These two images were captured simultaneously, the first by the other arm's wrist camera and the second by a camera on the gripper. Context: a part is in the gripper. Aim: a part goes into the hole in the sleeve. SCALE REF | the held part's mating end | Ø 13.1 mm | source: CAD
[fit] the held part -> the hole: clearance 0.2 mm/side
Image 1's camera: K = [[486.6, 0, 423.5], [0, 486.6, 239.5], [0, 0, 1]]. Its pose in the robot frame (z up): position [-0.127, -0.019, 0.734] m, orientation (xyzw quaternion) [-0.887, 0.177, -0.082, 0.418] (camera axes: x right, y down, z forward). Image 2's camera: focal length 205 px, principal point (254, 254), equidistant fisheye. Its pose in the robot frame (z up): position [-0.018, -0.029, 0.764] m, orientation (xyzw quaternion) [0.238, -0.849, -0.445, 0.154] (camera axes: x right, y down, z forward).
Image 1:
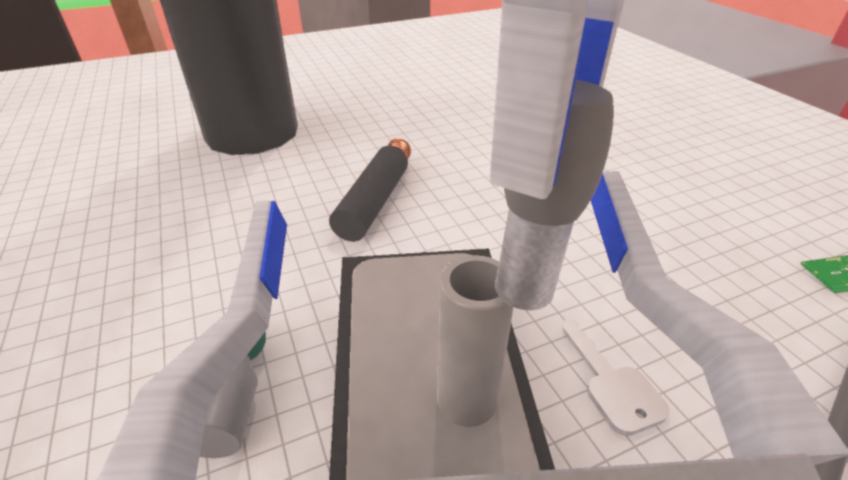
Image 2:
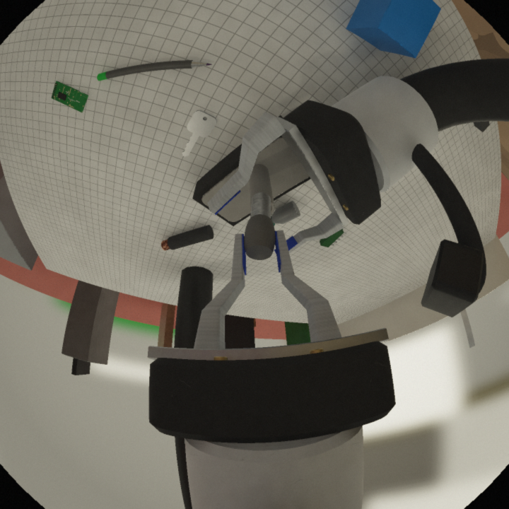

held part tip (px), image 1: (523, 291)
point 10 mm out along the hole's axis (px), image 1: (481, 247)
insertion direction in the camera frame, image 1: [0.00, 0.77, 0.64]
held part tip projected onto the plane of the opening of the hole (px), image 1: (523, 295)
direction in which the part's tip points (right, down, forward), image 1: [-0.05, 0.82, 0.57]
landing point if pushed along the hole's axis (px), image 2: (261, 198)
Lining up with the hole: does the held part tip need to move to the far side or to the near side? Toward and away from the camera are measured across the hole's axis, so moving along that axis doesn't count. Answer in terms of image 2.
far side
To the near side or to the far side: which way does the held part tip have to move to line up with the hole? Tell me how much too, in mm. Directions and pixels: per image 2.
far side, 10.8 mm
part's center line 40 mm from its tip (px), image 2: (259, 245)
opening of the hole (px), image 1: (478, 279)
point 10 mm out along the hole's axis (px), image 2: (263, 218)
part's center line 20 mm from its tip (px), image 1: (540, 215)
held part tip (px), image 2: (261, 199)
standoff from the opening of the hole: 1.2 mm
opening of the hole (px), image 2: (262, 209)
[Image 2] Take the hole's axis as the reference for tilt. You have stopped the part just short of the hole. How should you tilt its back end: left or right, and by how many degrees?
Right, 5.6°
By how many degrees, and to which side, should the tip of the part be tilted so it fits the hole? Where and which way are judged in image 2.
5.6° to the left
